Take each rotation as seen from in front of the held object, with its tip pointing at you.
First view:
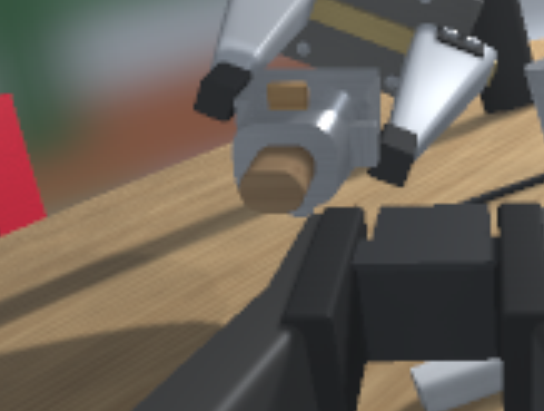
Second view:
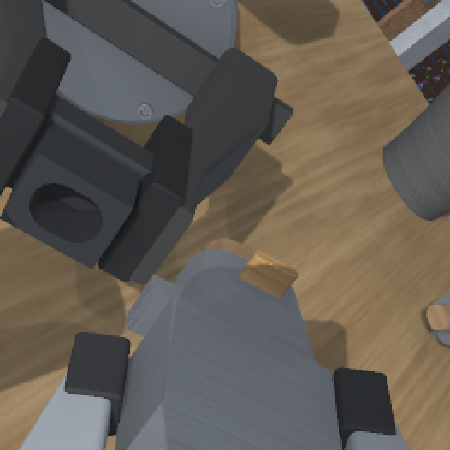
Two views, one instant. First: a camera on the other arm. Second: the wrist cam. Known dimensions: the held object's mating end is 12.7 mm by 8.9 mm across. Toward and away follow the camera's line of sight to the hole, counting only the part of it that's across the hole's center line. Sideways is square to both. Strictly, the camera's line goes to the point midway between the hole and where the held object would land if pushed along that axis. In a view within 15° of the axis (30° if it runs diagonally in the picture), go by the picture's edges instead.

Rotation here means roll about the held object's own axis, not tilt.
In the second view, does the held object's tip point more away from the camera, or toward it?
away
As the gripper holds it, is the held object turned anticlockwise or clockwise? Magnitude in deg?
21 deg anticlockwise
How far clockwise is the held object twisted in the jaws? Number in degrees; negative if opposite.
-21
